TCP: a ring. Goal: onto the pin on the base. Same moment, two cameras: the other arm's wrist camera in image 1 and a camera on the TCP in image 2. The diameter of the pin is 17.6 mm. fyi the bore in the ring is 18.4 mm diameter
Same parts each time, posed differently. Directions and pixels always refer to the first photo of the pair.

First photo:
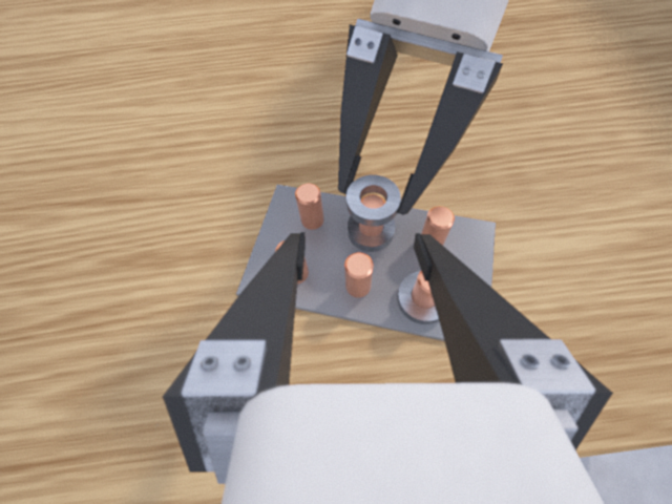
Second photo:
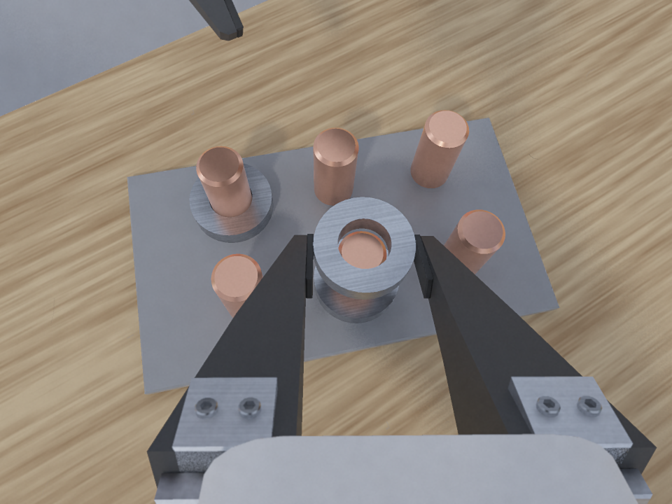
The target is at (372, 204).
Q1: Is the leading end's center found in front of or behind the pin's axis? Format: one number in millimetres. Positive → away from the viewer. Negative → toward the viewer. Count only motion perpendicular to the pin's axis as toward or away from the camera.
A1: 0.0
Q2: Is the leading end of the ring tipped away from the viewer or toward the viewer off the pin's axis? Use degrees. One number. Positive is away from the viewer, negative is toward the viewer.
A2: 0.0

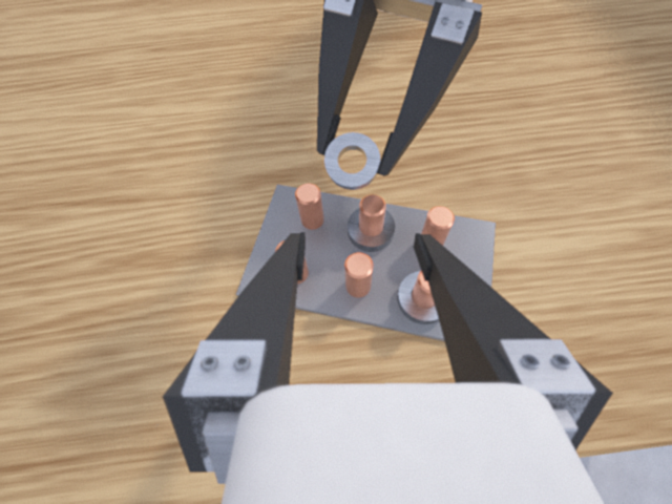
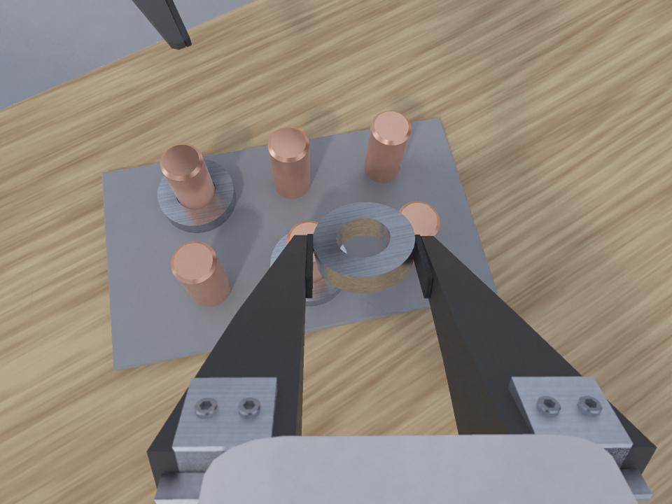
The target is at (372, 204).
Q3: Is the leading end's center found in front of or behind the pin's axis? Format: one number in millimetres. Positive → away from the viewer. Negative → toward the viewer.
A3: 18.9
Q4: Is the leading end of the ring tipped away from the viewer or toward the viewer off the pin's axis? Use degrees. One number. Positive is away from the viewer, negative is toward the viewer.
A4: 21.9

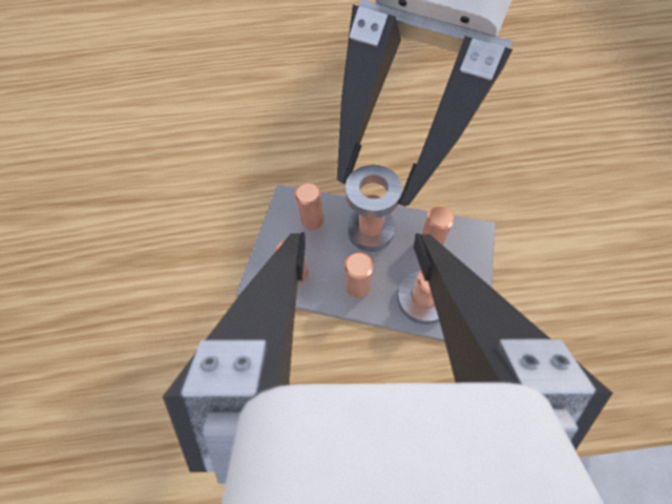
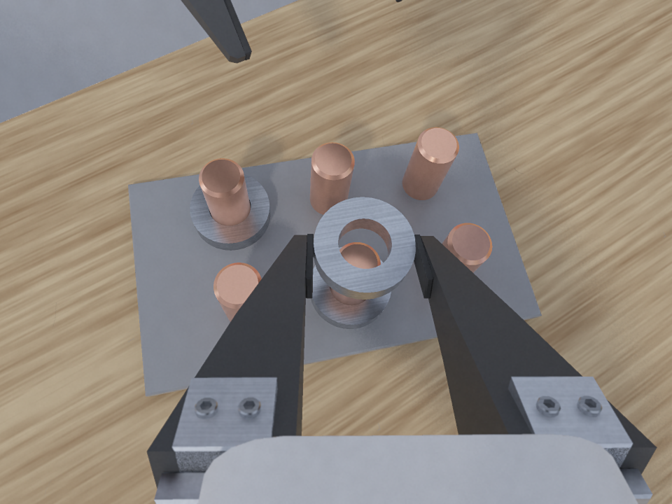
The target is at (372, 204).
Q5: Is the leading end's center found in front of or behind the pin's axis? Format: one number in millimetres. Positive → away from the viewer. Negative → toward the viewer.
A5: 0.0
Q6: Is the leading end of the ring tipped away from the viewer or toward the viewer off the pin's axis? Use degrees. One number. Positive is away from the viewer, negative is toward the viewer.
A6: 0.1
